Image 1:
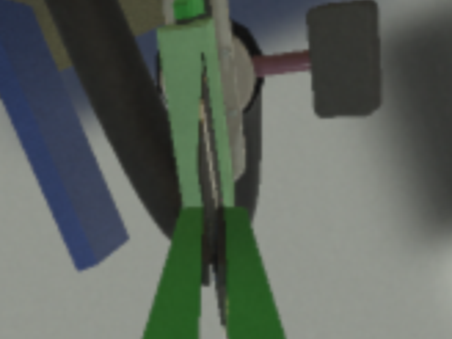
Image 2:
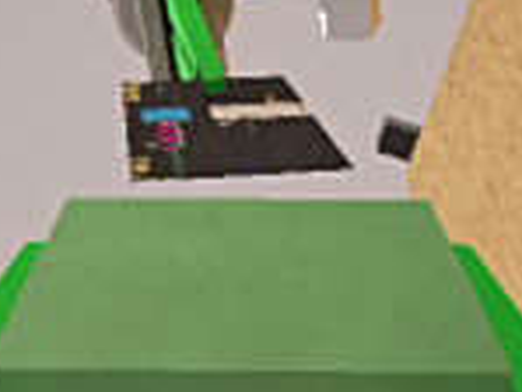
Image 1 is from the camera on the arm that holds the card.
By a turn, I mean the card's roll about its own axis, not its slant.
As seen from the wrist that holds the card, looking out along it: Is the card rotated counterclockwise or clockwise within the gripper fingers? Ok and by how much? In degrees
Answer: counterclockwise, 7 degrees
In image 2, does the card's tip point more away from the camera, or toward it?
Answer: toward
